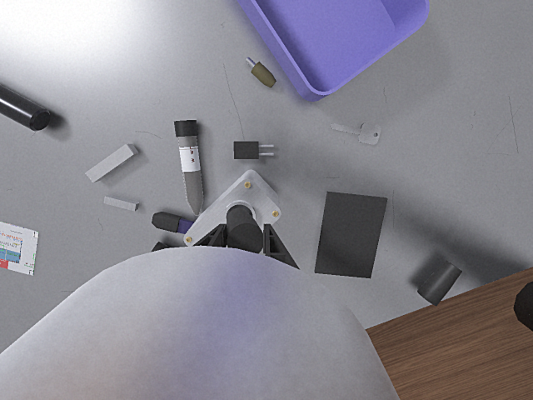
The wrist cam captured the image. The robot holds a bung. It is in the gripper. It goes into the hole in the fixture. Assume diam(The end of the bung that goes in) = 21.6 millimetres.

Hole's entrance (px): [239, 217]
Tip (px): [238, 219]
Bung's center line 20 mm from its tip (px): [241, 227]
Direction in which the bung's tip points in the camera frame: [-0.19, -0.23, 0.96]
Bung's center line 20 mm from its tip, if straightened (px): [235, 228]
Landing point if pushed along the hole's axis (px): [241, 210]
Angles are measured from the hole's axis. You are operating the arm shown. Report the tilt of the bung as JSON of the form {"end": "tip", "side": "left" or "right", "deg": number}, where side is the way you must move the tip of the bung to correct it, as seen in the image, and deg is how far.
{"end": "tip", "side": "right", "deg": 10}
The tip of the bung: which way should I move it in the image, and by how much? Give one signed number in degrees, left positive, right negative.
-10°
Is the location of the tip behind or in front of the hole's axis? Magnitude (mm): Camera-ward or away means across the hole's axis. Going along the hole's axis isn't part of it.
In front, 6.0 mm
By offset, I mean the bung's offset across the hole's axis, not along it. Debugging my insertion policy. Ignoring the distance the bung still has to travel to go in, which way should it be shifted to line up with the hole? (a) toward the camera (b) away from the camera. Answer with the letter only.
b
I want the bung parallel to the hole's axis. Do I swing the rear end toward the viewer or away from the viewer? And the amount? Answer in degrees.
Away, 4°
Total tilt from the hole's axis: 11°
